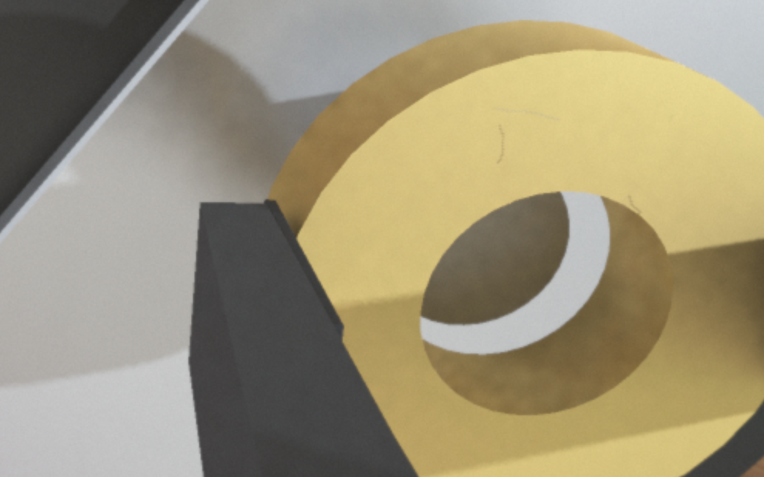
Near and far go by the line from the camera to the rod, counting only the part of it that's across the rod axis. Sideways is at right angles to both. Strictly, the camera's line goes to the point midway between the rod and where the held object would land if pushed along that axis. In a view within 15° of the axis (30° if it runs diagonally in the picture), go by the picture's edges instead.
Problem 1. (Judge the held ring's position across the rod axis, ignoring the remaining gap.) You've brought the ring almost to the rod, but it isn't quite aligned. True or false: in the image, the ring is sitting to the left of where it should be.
False
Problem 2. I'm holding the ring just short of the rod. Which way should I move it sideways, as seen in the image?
Left.
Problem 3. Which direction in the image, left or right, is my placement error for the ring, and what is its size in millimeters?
Right, 0.8 mm
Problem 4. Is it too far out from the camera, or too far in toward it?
Too far in toward the camera, 0.8 mm.
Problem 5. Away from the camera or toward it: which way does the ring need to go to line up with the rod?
away
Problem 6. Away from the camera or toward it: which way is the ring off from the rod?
toward
